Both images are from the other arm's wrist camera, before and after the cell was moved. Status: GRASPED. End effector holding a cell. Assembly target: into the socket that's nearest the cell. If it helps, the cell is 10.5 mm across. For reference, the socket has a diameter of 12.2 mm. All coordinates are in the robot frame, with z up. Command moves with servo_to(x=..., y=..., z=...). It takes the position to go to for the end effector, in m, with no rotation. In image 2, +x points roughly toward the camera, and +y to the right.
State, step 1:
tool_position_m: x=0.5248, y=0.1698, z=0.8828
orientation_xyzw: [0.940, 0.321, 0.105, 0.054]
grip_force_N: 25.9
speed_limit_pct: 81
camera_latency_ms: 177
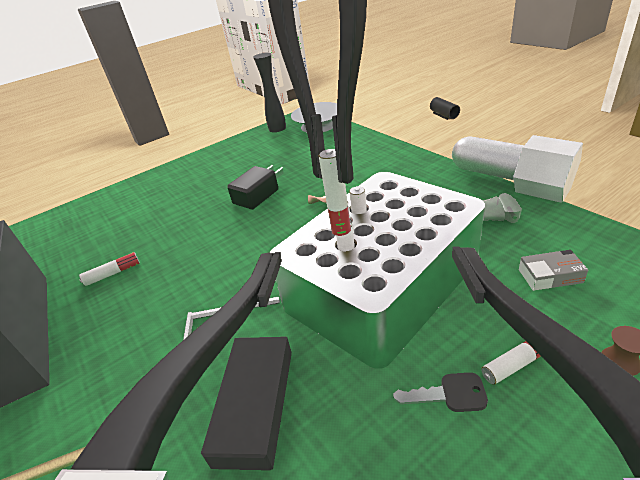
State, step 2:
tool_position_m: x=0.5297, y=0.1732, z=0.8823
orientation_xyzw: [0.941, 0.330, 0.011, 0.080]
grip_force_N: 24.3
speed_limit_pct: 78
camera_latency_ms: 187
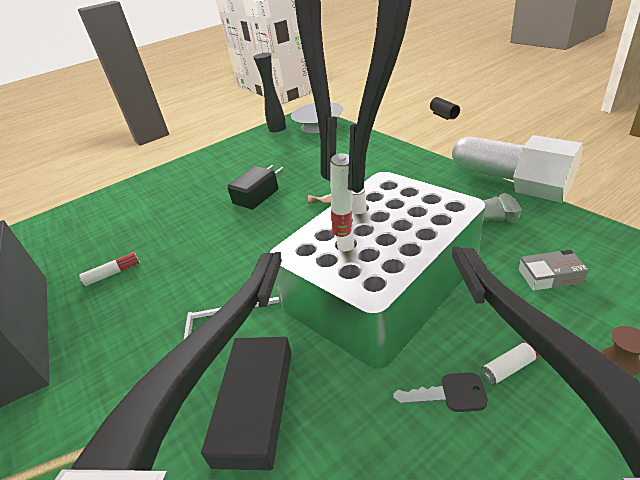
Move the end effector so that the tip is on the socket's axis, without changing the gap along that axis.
servo_to(x=0.5287, y=0.1750, z=0.8823)
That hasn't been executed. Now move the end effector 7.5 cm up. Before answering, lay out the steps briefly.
Now at x=0.5297, y=0.1732, z=0.8823
Move by x=0.0000, y=0.0000, z=0.0750
x: 0.5297 + 0.0000 = 0.5297
y: 0.1732 + 0.0000 = 0.1732
z: 0.8823 + 0.0750 = 0.9573
Answer: servo_to(x=0.5297, y=0.1732, z=0.9573)
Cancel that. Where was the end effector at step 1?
x=0.5248, y=0.1698, z=0.8828
